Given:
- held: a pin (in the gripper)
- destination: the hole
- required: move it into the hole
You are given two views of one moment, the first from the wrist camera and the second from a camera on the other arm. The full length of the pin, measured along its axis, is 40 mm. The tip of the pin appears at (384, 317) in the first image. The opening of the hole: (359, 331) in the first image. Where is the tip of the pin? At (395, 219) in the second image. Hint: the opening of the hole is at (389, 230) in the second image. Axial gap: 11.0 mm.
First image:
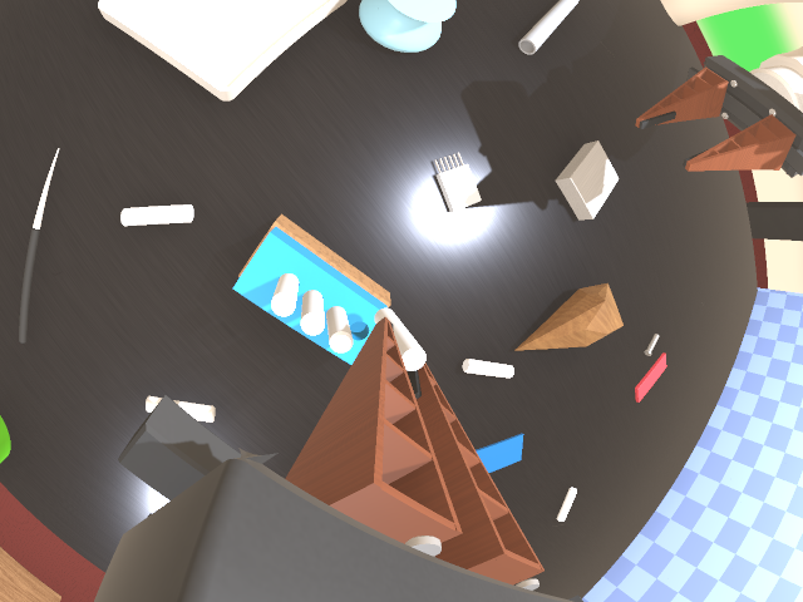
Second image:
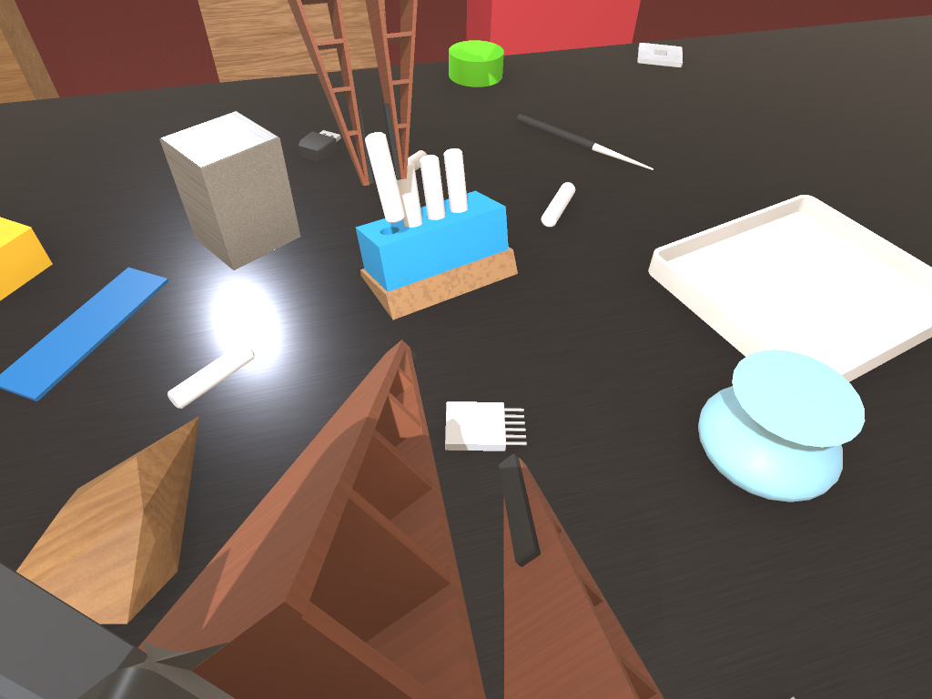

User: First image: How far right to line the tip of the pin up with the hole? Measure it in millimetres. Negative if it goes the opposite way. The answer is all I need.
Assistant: -12.8
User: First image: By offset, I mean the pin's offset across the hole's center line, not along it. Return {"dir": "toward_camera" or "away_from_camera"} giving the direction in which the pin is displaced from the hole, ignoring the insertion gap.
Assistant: {"dir": "toward_camera"}
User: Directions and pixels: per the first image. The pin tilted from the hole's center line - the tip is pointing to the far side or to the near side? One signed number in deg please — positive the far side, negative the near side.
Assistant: -3.5
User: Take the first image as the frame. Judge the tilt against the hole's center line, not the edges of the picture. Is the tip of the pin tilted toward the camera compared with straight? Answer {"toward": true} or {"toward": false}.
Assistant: {"toward": true}
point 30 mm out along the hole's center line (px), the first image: (368, 360)
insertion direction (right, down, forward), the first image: [-0.23, -0.31, 0.92]
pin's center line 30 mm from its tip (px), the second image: (380, 156)
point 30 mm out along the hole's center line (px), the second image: (378, 171)
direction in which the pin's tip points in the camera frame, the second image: [0.16, 0.78, 0.61]
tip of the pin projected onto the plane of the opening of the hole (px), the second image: (399, 240)
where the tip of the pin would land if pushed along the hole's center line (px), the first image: (379, 308)
